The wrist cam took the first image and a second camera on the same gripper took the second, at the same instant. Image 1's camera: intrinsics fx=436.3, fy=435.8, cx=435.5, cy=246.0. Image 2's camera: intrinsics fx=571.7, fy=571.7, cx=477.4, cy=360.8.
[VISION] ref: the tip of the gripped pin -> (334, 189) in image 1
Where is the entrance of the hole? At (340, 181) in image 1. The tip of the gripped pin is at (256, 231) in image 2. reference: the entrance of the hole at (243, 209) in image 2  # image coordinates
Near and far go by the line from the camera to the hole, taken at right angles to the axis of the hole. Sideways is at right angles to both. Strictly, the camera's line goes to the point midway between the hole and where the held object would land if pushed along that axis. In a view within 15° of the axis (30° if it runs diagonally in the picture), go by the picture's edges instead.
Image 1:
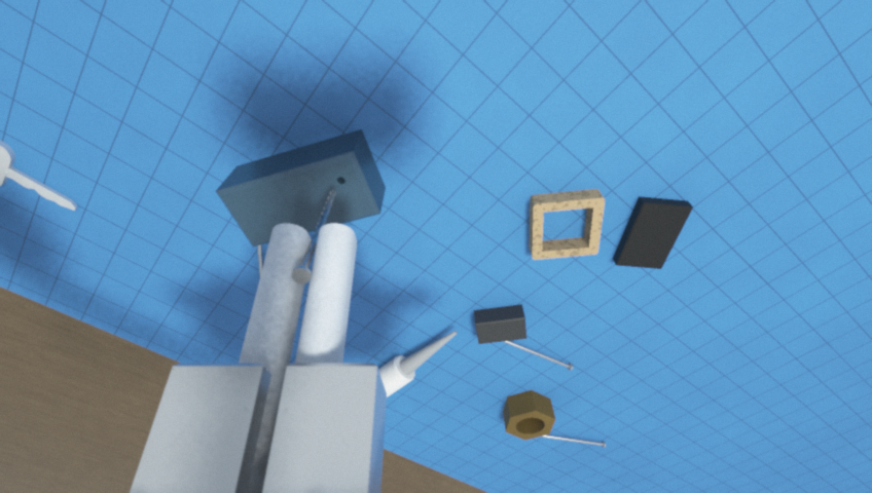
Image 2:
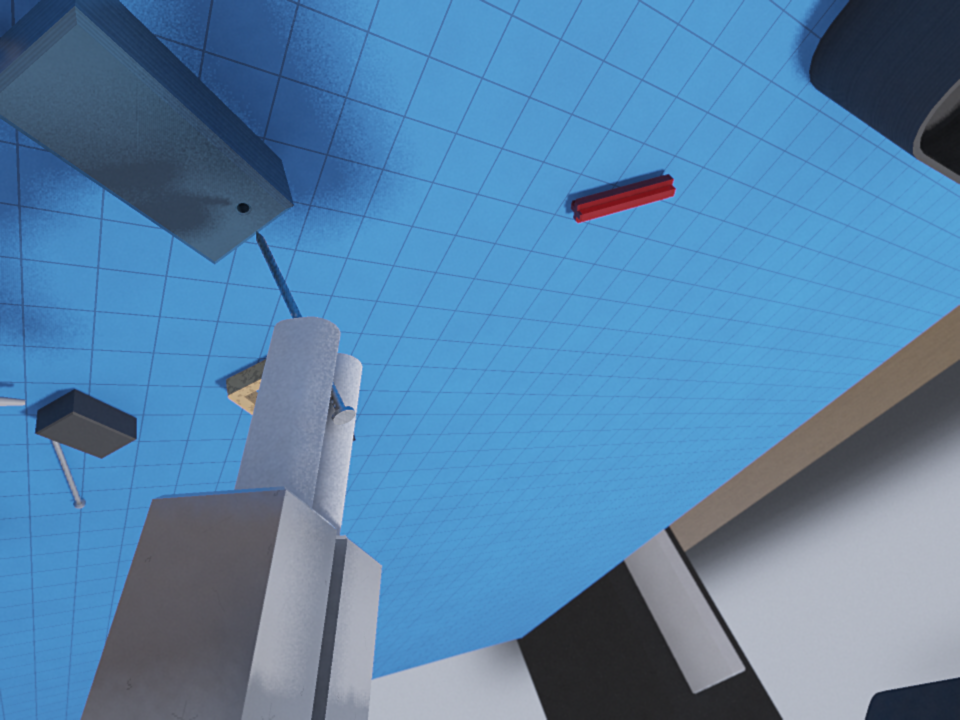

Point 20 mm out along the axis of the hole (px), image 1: (331, 205)
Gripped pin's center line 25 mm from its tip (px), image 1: (324, 215)
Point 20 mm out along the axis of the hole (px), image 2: (251, 254)
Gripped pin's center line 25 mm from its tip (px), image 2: (285, 292)
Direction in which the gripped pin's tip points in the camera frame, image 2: [-0.48, -0.72, 0.50]
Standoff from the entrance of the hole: 11.9 mm
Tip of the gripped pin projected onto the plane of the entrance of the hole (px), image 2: (251, 205)
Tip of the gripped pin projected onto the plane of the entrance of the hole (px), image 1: (339, 176)

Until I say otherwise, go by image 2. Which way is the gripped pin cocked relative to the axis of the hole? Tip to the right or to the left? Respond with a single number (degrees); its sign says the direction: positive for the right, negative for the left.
-8.8

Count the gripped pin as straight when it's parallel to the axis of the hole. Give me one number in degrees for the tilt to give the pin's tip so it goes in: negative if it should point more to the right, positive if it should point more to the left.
-8.8°

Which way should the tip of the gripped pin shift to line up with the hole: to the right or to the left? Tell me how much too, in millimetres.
2.3 mm left

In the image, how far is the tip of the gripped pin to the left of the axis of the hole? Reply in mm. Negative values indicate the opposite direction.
-2.3

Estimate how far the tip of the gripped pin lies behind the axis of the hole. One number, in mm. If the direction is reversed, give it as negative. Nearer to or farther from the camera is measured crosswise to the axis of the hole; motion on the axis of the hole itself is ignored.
-1.1

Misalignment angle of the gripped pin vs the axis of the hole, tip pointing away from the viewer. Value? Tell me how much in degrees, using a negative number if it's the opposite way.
-1.2

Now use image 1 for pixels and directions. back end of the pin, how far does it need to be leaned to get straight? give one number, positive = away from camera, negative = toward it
+8.9°

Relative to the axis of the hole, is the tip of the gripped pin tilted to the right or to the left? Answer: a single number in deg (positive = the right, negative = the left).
-0.2
